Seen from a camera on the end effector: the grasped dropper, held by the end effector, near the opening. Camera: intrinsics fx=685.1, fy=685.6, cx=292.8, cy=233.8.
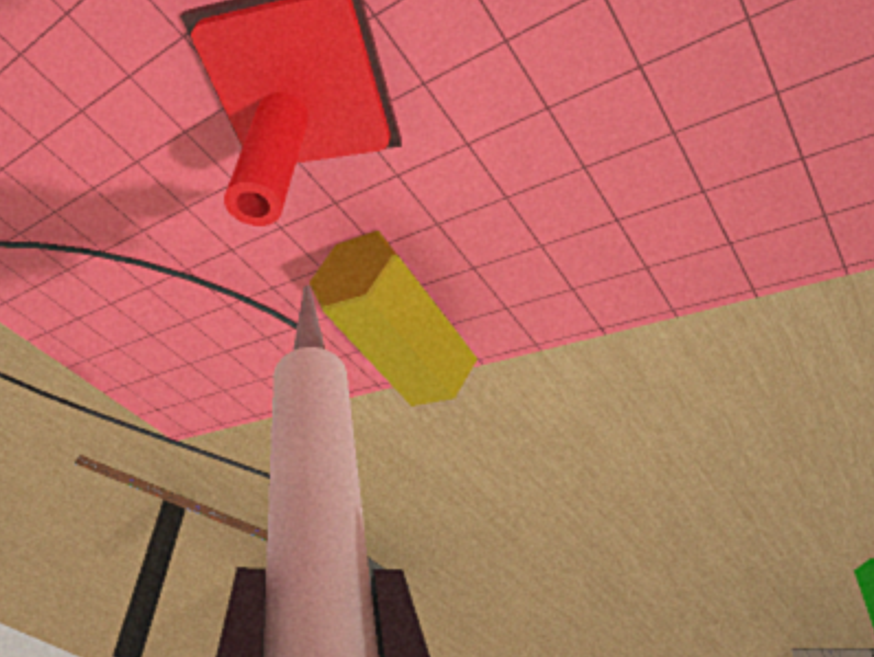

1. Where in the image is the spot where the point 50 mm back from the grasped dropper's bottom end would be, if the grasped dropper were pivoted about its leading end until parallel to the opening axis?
(268, 459)
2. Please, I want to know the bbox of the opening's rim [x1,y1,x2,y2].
[235, 191, 270, 217]
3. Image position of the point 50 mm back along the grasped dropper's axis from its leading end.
(311, 414)
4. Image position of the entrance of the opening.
(252, 204)
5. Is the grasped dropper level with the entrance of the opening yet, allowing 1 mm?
no
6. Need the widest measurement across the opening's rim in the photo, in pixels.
35 px
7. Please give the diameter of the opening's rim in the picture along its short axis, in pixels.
24 px
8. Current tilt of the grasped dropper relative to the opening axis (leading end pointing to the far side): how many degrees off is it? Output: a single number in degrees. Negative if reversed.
+21
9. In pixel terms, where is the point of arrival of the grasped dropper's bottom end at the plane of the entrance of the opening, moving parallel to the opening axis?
(319, 232)
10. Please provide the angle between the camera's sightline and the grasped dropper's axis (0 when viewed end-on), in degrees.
31°
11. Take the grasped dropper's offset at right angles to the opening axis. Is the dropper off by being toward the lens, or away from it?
Away from the lens, 4 mm.
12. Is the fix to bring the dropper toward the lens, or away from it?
Toward the lens, 4 mm.
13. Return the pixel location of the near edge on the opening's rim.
(255, 192)
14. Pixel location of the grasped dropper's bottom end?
(307, 287)
